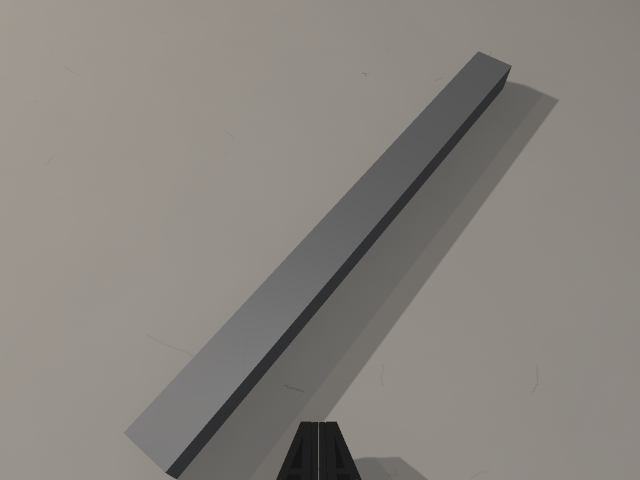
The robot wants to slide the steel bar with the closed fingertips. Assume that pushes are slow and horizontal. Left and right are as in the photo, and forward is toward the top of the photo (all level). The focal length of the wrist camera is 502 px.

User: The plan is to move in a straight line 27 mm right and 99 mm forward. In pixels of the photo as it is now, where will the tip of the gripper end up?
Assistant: [377, 213]

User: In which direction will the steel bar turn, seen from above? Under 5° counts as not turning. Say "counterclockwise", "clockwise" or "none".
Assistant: none
